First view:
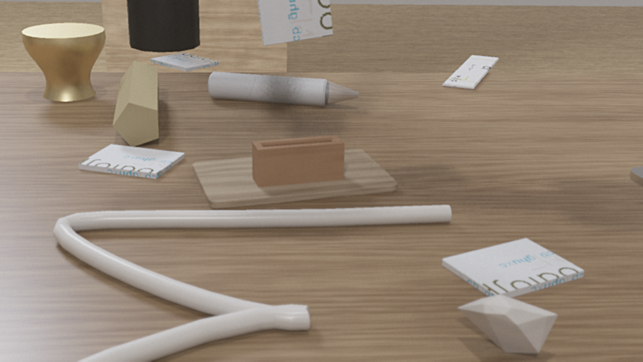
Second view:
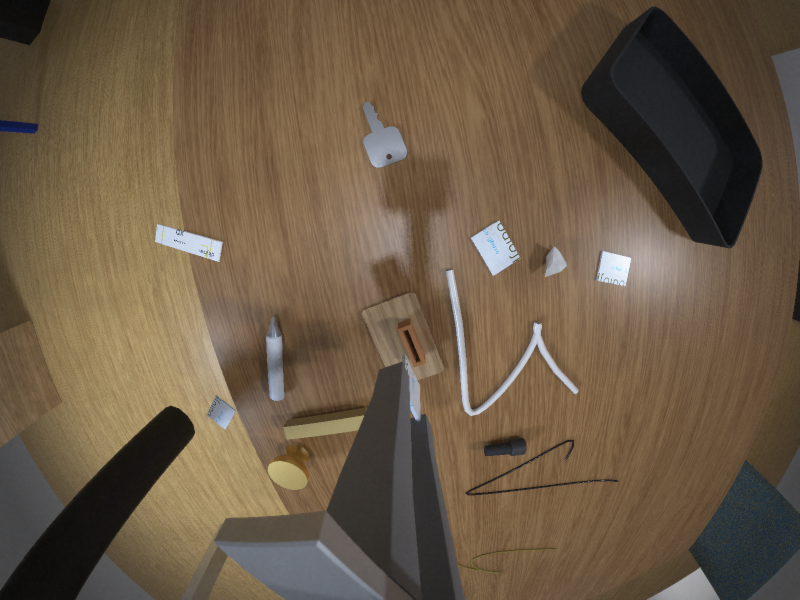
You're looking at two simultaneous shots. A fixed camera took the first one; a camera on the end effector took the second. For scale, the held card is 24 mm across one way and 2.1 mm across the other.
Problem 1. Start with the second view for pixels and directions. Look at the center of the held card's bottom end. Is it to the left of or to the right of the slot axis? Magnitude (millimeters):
Left, 0.8 mm

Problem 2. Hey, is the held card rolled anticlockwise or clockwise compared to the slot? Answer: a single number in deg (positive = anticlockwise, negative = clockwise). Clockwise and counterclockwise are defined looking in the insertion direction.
0

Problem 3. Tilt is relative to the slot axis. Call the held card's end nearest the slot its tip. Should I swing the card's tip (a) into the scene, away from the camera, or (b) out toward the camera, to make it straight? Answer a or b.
a

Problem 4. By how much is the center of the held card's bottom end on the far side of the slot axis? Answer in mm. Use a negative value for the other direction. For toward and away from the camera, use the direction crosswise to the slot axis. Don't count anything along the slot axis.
0.5
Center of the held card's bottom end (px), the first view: (298, 40)
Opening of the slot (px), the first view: (298, 142)
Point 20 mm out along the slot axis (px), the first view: (299, 86)
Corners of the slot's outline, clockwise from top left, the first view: (262, 143), (331, 138), (333, 141), (264, 146)
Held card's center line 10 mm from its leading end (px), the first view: (294, 10)
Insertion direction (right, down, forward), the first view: [-0.02, 0.93, 0.36]
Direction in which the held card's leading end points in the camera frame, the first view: [0.10, 0.94, 0.33]
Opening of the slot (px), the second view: (412, 346)
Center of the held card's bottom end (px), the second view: (411, 370)
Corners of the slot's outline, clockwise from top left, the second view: (403, 331), (407, 330), (420, 361), (416, 362)
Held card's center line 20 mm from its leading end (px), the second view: (410, 391)
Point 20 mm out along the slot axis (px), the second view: (412, 358)
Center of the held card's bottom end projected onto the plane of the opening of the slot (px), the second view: (410, 347)
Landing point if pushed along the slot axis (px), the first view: (297, 141)
